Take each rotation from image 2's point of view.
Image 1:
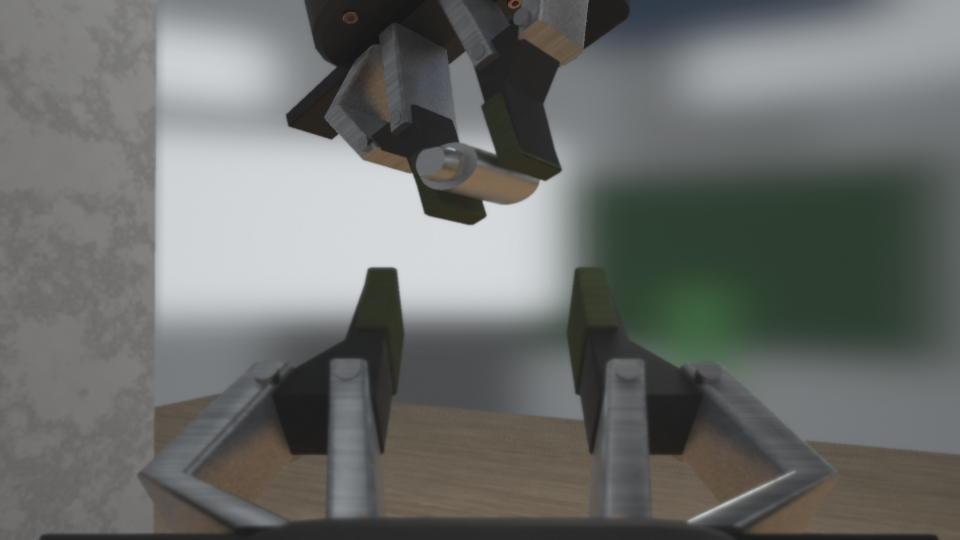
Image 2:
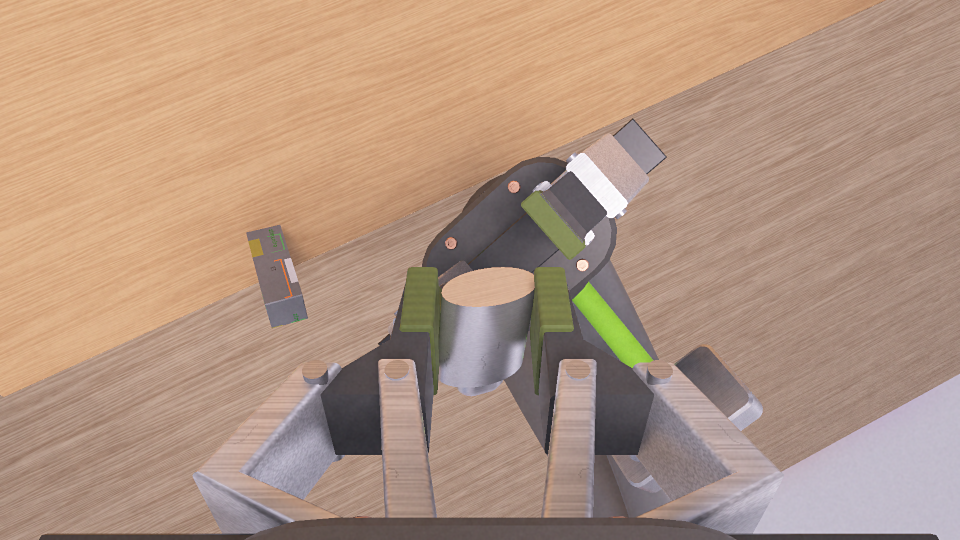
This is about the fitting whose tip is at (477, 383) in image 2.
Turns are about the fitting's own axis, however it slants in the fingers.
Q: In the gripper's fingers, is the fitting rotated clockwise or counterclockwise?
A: counterclockwise
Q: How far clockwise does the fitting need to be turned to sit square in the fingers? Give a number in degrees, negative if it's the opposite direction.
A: 24
